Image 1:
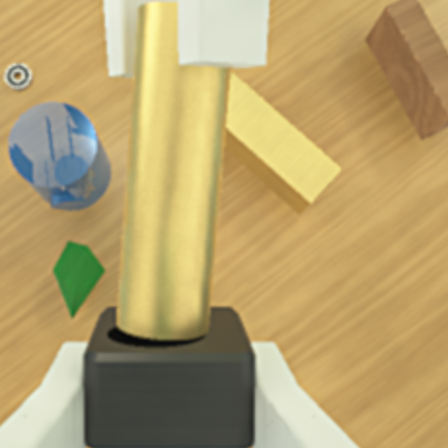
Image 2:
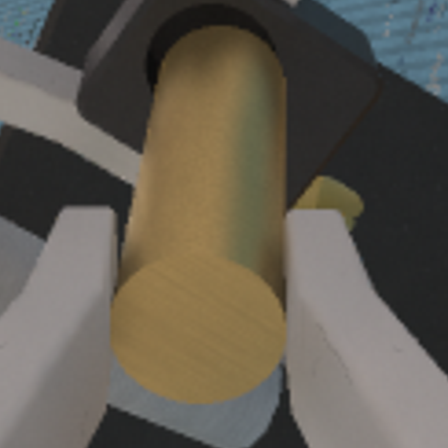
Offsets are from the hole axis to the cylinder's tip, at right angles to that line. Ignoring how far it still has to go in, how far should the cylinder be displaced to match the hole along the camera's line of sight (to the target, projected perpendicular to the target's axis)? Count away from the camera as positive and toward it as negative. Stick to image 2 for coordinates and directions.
-3.0 mm

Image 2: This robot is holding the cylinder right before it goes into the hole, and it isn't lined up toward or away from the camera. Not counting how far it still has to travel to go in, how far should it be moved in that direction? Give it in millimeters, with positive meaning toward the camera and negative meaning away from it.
+3.0 mm

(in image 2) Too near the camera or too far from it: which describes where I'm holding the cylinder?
Too far from it.

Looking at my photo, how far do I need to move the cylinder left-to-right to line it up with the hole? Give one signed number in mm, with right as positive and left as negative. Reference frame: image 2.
-1.7 mm

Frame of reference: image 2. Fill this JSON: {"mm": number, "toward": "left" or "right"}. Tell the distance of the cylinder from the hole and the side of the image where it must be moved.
{"mm": 1.7, "toward": "left"}

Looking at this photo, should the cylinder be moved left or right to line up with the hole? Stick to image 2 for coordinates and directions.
It should be moved left.

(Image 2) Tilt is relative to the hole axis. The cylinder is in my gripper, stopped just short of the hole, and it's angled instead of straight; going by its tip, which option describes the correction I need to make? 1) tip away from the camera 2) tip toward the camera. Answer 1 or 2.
1

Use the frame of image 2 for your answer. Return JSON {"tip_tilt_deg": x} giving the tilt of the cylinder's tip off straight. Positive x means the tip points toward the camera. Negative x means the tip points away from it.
{"tip_tilt_deg": 3}

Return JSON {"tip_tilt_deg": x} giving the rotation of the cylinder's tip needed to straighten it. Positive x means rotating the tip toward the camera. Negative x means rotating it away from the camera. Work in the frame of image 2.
{"tip_tilt_deg": -3}

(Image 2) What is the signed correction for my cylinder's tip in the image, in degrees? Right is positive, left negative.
-3°

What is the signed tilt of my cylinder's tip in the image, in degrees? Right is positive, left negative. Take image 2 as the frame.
3°

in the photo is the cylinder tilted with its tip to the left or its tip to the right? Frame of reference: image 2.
right
